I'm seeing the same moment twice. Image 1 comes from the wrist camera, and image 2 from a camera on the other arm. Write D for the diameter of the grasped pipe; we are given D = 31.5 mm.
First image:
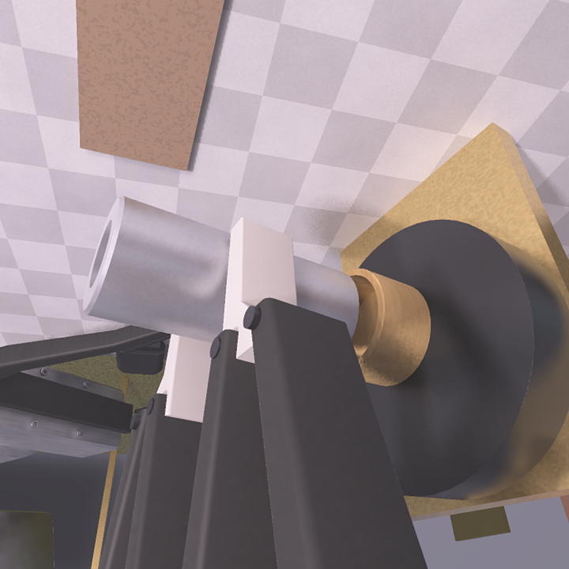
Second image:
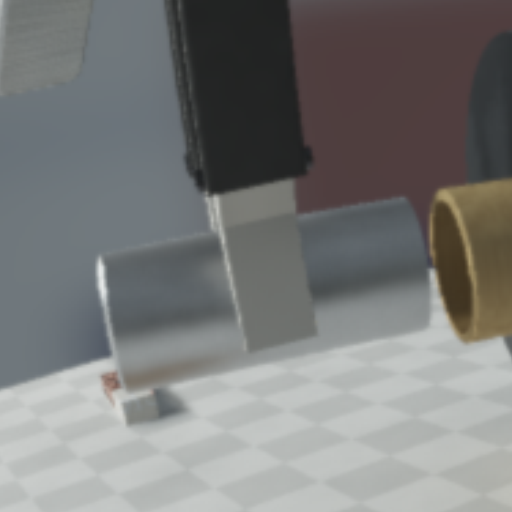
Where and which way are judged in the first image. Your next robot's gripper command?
Shift the grasped pipe 1.0 mm up in the image and 2.3 mm farther from the camera. Then push it straight in.
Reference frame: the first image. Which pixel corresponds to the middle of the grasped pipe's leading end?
(327, 318)
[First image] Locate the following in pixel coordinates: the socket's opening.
(345, 320)
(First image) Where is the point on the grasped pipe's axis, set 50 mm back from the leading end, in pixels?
(180, 276)
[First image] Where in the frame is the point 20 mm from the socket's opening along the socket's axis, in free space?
(296, 306)
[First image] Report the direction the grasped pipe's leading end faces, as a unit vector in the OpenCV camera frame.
[0.85, 0.27, 0.45]
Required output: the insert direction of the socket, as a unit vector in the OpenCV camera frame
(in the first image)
[0.85, 0.27, 0.46]
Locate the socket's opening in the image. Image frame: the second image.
(451, 267)
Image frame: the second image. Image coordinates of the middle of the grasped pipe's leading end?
(412, 264)
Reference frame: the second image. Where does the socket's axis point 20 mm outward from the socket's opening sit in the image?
(369, 282)
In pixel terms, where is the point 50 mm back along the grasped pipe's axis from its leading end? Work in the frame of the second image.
(201, 305)
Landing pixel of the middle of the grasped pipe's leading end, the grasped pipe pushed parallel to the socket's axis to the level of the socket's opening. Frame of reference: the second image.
(448, 257)
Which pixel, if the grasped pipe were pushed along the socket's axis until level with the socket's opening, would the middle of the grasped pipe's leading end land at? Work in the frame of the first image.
(348, 324)
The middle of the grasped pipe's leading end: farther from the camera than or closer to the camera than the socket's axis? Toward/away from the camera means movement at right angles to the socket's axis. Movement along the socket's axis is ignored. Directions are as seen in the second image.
Farther
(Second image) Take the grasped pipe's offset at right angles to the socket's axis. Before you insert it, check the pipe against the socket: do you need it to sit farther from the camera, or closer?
Closer
